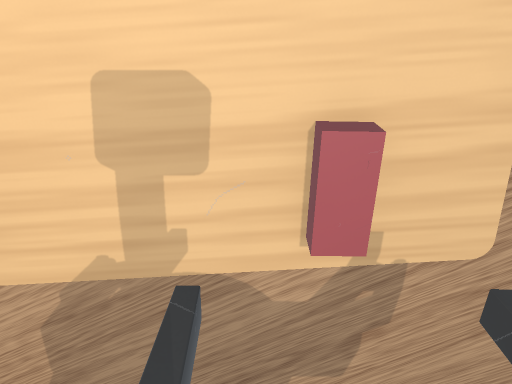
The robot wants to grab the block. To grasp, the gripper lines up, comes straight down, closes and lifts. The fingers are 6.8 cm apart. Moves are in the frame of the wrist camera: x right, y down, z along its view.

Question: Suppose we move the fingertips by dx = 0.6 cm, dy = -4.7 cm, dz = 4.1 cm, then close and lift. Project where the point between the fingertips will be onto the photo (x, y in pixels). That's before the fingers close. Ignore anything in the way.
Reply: (333, 133)

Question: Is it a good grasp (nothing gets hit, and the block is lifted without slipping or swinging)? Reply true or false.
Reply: true

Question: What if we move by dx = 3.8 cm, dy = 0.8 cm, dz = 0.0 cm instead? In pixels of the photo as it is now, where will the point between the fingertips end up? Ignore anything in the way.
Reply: (502, 339)

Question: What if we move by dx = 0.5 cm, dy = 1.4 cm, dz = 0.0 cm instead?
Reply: (365, 363)
